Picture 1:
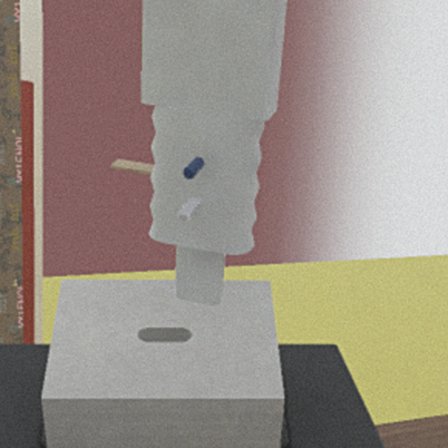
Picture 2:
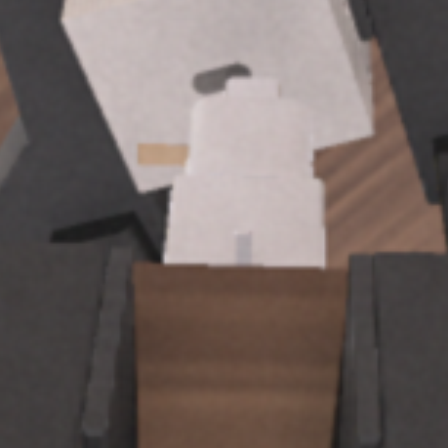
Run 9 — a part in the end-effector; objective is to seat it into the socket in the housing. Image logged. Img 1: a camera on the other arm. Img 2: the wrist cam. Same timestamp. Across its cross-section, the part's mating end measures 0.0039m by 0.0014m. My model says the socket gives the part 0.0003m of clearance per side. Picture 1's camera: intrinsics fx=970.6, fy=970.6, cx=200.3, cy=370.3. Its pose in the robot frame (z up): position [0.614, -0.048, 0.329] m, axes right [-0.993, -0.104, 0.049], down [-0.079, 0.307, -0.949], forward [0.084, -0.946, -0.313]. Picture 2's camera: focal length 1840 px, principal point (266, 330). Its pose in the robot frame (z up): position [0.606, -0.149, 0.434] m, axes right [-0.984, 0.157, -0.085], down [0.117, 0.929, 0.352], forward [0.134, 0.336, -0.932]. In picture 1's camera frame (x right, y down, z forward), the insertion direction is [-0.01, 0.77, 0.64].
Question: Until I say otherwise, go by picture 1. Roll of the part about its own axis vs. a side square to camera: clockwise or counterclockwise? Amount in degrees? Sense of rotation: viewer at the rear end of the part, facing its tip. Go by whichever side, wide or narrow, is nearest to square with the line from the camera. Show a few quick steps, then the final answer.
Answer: Across its tip, its midline runs from (175, 294) to (221, 303)
Square to the camera, that would run from (174, 297) to (222, 300)
So it's rolled about 16° clockwise
So: Clockwise, 16°
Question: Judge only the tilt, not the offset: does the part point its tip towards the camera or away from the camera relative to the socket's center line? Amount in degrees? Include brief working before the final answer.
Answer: Tip at (198, 298)
20 mm back along its center line: (212, 39)
If it were straight, that would be at (201, 50)
The difference has a component of 14.1 px away from the camera
At about 5.69 px/mm, that's 14.1 / 5.69 = 2.5 mm
Its rear end leans asin(2.5 / 20) = 7° that way, so its tip points towards the camera
So: Towards, 7°
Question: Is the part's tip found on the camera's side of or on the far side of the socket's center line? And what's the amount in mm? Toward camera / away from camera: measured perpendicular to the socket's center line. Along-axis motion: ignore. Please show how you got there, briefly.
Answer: Picture 1: tip at (198, 298), socket at (164, 334)
Picture 2: tip at (253, 86), socket at (221, 79)
Let g be the gap along the axis, d the offset away from picture 1's camera, and s the offset to the right in picture 1
s ≈ 2.7 mm
In picture 1 it looks 2.8 mm out along the axis: 0.79 g + 0.61 d - 0.01 s = 2.8
In picture 2 it looks 0.3 mm out along the axis: 0.56 g - 0.77 d - 0.3 s = 0.3
Solving: g = 3.0 mm, d = 0.7 mm
So: Far side, 0.7 mm
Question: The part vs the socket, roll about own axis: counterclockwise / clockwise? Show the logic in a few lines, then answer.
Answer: Across its tip, its midline runs from (175, 294) to (221, 303)
Matched to the socket, that would run from (174, 297) to (222, 299)
So it's rolled about 19° clockwise
So: Clockwise
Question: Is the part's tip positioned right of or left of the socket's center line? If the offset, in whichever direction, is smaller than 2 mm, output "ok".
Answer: Right
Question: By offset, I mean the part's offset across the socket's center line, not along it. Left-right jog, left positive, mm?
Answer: 2.7 mm
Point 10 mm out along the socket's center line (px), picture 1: (163, 227)
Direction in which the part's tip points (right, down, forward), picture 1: [-0.05, 0.84, 0.54]
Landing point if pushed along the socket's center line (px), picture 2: (254, 61)
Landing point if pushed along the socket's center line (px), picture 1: (197, 329)
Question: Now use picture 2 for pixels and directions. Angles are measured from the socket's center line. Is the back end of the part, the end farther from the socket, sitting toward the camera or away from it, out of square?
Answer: Toward the camera
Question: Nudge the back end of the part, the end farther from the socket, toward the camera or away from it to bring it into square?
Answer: Away from it
